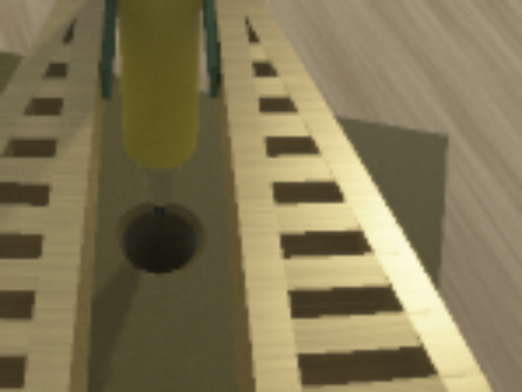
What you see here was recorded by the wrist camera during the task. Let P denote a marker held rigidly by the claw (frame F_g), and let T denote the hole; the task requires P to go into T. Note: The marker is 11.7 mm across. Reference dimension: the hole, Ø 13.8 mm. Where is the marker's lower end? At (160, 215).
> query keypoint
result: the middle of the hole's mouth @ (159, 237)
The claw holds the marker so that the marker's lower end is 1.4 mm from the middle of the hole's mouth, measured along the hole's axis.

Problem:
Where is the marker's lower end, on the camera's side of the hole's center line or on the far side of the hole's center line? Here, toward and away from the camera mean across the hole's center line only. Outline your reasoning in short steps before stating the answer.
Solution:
Leading end at (160, 215), hole at (159, 237)
Gap along the axis ≈ 1.4 mm
Pushed straight in, it lands at (160, 219)
Its miss has a component of 18.0 px away from the camera
Scale that way ≈ 4.54 px/mm
Offset = 18.0 / 4.54 = 4.0 mm
=> Far side
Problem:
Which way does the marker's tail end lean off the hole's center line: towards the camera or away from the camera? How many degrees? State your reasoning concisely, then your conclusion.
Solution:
If it were straight, the marker would be seen about 35° from end-on
It's seen about 35° from end-on
Its tail end leans 35 - 35 = 0°
=> 0°
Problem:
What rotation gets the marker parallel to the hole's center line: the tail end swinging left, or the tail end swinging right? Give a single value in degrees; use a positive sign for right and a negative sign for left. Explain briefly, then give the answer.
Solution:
Leading end at (160, 215)
50 mm back along its center line: (160, 8)
If it were straight, that would be at (160, 8)
The difference has a component of 0.0 px left
At about 7.2 px/mm, that's 0.0 / 7.2 = 0.0 mm
Its tail end leans asin(0.0 / 50) = 0° that way
=> 0
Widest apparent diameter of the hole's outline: 77 px
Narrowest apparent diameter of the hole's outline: 63 px
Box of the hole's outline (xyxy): [121, 207, 197, 269]
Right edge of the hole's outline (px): (197, 237)
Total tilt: 0°
